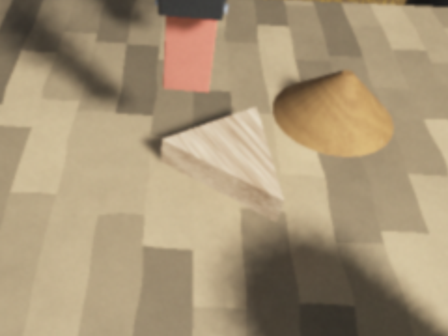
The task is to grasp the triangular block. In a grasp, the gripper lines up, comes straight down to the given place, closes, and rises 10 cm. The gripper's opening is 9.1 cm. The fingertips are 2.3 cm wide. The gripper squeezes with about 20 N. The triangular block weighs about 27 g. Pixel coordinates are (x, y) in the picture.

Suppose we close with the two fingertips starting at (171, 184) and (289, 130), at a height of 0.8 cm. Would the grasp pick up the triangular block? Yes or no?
Yes
